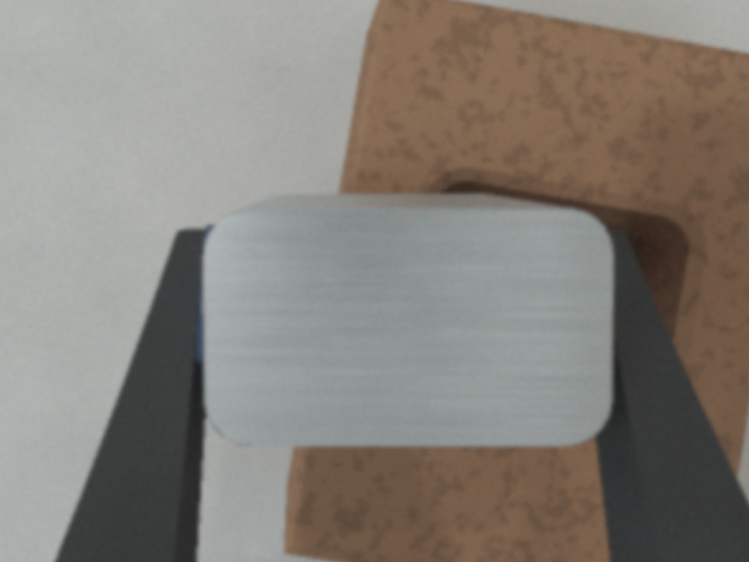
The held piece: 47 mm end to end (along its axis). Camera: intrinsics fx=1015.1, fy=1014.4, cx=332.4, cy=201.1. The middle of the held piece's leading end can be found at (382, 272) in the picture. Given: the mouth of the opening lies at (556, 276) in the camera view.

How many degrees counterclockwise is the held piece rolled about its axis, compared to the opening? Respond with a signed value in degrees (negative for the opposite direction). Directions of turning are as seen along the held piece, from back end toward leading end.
+10.1
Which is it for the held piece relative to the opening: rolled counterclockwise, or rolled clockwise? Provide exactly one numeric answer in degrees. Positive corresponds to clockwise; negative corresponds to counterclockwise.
-10.1
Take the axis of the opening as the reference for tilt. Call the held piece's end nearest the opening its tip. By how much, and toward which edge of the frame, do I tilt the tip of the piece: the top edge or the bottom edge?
3.0° toward the bottom edge
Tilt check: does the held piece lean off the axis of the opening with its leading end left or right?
right
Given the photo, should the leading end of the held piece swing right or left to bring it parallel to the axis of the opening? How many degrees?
left, 1.8°
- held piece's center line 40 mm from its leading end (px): (402, 316)
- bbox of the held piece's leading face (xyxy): [248, 194, 515, 349]
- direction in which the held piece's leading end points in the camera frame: [0.00, -0.03, 1.00]
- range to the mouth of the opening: 14.3 cm
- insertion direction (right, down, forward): [-0.03, 0.02, 1.00]
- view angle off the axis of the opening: 14.6°
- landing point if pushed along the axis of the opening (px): (379, 270)
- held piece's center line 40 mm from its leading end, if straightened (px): (416, 294)
